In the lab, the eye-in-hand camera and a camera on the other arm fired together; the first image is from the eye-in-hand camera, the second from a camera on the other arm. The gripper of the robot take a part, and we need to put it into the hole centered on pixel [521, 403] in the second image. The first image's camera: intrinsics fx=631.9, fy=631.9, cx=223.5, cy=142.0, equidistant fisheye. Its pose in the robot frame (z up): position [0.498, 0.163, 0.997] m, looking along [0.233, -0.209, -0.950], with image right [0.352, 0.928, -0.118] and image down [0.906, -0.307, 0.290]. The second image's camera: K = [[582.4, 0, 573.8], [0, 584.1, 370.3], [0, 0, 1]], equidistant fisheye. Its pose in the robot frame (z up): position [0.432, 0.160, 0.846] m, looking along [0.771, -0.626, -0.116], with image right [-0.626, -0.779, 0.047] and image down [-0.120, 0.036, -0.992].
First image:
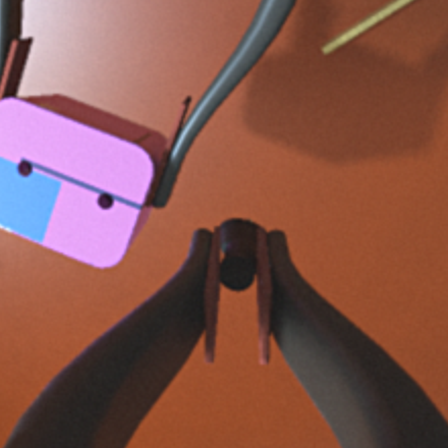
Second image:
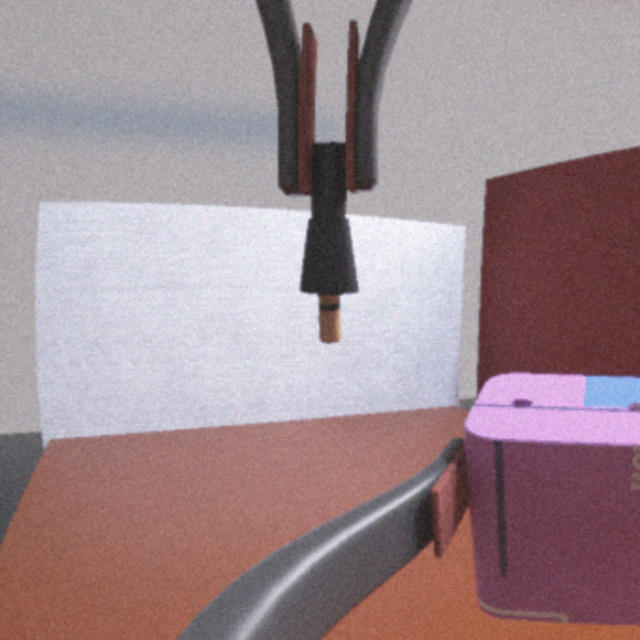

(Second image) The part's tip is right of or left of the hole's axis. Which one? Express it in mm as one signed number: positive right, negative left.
-44.4
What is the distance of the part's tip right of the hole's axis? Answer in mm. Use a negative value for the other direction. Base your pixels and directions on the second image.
-44.4
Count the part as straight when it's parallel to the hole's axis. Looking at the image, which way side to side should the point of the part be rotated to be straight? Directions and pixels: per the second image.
Right
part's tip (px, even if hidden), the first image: x=246, y=226
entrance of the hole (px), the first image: x=105, y=201
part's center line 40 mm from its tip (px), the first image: x=238, y=268
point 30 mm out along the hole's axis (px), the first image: x=82, y=222
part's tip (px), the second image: x=330, y=341
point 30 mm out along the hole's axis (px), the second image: x=520, y=280
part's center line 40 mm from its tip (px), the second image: x=329, y=162
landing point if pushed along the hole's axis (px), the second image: x=339, y=414
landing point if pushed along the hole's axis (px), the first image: x=246, y=213
